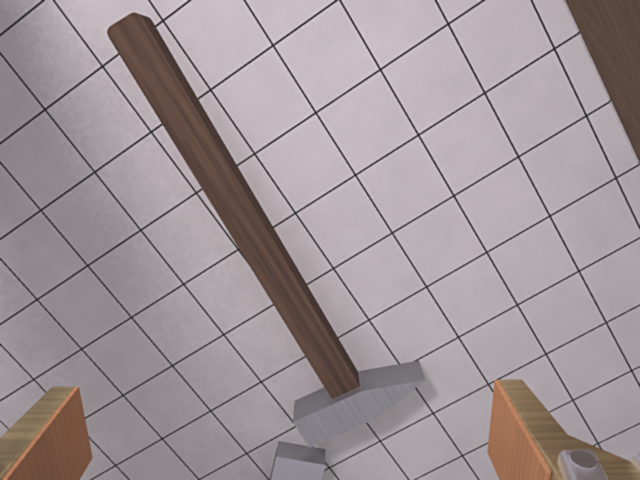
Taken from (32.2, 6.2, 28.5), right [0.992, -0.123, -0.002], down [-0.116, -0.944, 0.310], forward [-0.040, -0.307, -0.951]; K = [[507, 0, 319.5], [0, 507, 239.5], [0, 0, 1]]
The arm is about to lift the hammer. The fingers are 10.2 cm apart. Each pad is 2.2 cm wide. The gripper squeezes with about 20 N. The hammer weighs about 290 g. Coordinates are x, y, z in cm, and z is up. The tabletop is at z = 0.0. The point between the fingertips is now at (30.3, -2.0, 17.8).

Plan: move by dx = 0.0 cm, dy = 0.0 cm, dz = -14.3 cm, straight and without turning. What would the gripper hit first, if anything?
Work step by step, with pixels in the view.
Path of the gripper's tip: (287, 419) to (305, 241)
Height above the table: 17.8 cm to 3.5 cm
Nothing is in the way.
Answer: Nothing

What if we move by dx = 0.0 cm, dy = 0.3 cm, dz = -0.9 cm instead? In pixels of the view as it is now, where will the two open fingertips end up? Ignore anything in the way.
(97, 390) and (479, 384)

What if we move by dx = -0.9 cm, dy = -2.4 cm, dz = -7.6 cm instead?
(162, 353) and (410, 349)

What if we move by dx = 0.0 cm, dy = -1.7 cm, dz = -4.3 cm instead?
(154, 381) and (451, 377)

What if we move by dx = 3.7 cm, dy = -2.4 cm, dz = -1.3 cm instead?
(253, 451) and (608, 446)

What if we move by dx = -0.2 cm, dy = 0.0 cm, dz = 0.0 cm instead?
(76, 423) and (480, 417)

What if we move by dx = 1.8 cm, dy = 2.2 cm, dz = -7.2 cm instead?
(202, 242) and (476, 238)

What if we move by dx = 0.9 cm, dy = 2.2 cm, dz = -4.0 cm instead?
(152, 277) and (477, 272)
